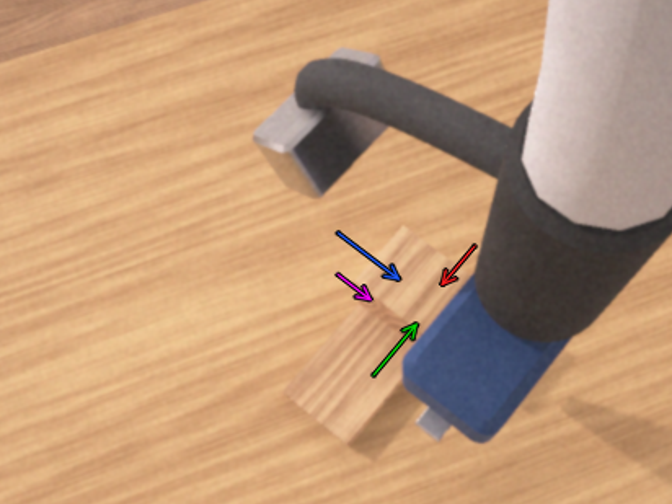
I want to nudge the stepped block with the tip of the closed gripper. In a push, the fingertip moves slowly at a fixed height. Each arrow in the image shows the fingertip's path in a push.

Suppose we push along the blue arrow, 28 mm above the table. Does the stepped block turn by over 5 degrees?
Yes.
